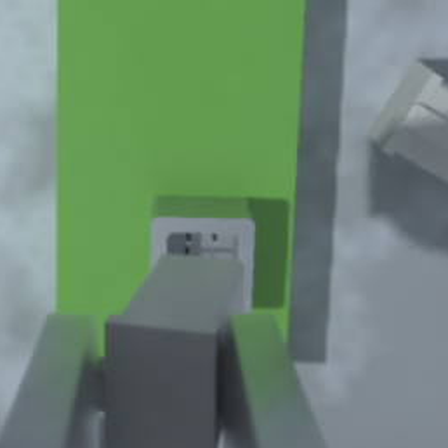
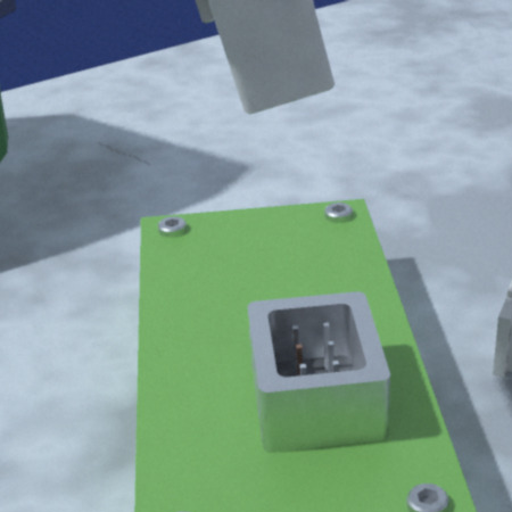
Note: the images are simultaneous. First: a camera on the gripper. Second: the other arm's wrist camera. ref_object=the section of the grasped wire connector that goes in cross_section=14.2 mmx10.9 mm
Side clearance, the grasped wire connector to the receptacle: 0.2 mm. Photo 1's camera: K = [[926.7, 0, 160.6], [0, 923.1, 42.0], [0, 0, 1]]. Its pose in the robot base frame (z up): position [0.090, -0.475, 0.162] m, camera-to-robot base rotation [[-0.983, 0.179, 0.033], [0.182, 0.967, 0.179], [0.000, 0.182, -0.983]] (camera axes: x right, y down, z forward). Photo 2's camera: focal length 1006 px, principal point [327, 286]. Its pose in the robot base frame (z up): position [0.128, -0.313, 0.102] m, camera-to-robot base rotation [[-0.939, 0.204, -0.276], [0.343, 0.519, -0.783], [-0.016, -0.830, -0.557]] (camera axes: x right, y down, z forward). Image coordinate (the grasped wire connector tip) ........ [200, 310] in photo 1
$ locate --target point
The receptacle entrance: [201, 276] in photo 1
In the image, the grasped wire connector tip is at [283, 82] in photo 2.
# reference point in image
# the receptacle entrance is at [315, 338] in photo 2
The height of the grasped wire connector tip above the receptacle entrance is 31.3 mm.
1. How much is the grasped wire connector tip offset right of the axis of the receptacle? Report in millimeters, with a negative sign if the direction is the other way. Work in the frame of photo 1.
-0.6
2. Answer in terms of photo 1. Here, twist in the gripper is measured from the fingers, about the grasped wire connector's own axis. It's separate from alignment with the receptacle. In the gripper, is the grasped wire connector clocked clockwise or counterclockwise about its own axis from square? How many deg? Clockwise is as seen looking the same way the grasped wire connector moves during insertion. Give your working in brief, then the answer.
Across its tip, its midline runs from [157, 306] to [244, 314]
Square in the fingers, that would run from [157, 306] to [244, 314]
So it's rolled about 0°
So: 0°
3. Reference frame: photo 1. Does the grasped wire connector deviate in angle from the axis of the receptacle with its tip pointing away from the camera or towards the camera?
away
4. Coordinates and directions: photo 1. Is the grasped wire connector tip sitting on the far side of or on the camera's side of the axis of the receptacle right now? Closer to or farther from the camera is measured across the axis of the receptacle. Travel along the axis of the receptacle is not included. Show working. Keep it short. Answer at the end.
Photo 1: tip at [200, 310], receptacle at [201, 276]
Photo 2: tip at [283, 82], receptacle at [315, 338]
Let g be the gap along the axis, d the offset away from photo 1's camera, and s the offset to the right in photo 1
s ≈ -0.6 mm
In photo 1 it looks 4.1 mm out along the axis: 0.42 g + 0.91 d = 4.1
In photo 2 it looks 30.8 mm out along the axis: 0.8 g - 0.58 d + 0.14 s = 30.8
Solving: g = 31.4 mm, d = -10.0 mm
So: camera's side
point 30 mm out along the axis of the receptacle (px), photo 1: [211, 378]
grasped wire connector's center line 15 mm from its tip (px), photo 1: [174, 367]
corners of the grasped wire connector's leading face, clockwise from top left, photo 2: [235, 75], [318, 50], [337, 89], [245, 117]
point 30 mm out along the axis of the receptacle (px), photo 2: [309, 125]
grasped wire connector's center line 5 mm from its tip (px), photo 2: [272, 42]
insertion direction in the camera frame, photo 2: [0.02, 0.83, 0.56]
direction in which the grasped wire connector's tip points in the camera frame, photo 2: [0.25, 0.81, 0.54]
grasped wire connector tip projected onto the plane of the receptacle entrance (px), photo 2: [292, 297]
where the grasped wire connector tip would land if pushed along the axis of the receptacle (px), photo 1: [191, 217]
